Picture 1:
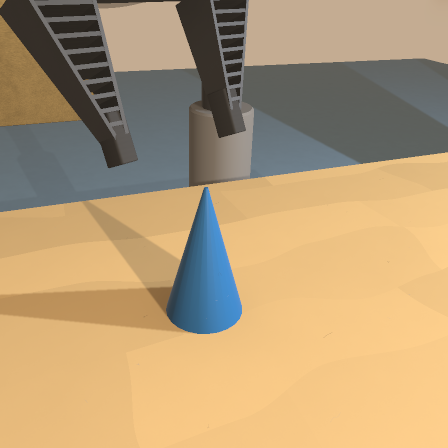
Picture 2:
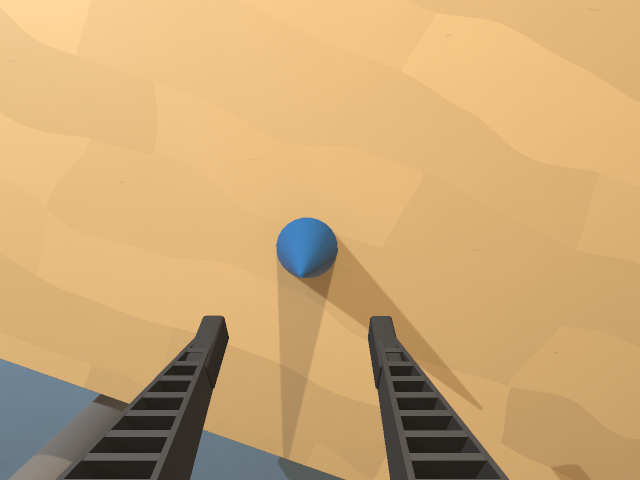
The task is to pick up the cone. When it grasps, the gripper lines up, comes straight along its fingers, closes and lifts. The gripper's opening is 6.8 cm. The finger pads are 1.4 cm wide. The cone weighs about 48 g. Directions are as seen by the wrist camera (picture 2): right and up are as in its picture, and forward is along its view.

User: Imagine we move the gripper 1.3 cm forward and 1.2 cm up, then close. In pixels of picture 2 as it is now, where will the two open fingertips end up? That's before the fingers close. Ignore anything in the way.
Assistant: [234, 296] and [364, 296]

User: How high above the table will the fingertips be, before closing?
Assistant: 8.6 cm

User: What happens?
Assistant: The fingers miss it, and close on air.
